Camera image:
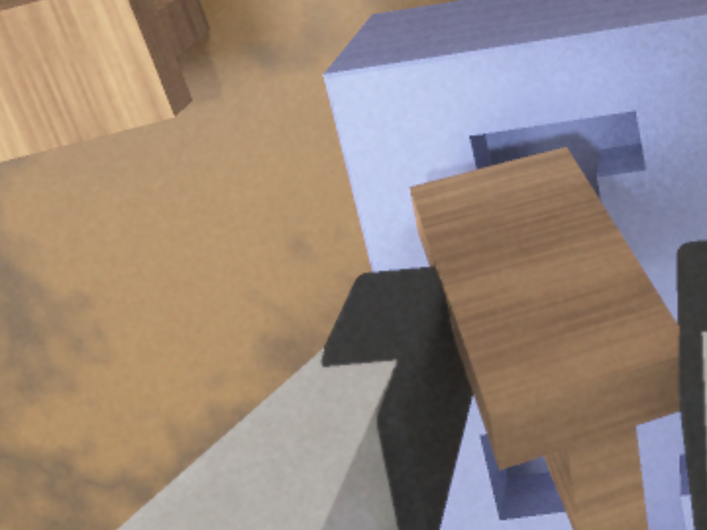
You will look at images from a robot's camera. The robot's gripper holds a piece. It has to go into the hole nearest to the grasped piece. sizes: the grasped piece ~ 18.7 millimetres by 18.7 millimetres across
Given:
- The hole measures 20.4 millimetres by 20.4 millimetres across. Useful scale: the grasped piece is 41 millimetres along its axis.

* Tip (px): (500, 234)
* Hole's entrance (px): (567, 200)
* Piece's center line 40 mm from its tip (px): (602, 457)
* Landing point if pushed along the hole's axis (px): (506, 214)
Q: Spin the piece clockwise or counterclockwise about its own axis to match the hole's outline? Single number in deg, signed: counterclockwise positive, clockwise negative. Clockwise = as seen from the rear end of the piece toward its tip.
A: 3
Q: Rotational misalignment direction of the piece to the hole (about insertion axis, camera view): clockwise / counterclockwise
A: clockwise
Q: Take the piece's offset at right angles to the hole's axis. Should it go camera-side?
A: Yes.
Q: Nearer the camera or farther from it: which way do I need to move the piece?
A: Nearer the camera.
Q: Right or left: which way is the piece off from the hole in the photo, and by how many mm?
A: Left, 6.9 mm
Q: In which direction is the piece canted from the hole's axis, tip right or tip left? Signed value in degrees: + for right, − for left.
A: -21
